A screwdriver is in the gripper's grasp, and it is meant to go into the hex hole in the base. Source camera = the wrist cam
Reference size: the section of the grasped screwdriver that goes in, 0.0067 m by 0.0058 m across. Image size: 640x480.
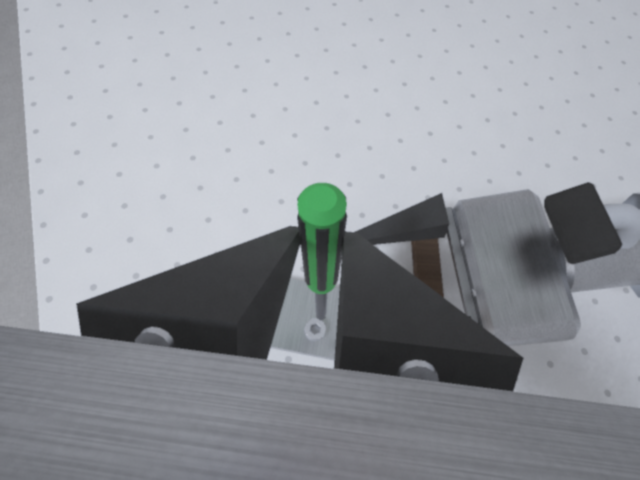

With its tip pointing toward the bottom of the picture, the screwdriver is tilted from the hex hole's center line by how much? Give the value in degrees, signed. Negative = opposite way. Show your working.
Tip at (321, 315)
50 mm back along its center line: (321, 295)
If it were straight, that would be at (330, 297)
The difference has a component of 2.0 px toward the top of the picture
At about 1.85 px/mm, that's 2.0 / 1.85 = 1.1 mm
Its rear end leans asin(1.1 / 50) = 1° that way, so its tip points toward the bottom of the picture
=> 1

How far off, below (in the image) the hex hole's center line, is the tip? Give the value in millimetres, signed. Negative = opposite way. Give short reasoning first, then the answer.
Tip at (321, 315), hex hole at (315, 328)
Gap along the axis ≈ 34.9 mm
Pushed straight in, it lands at (316, 324)
Its miss has a component of 3.8 px toward the top of the picture
Scale that way ≈ 1.38 px/mm
Offset = 3.8 / 1.38 = 2.8 mm
=> -2.8

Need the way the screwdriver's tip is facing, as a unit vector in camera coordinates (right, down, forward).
[0.03, 0.40, 0.92]
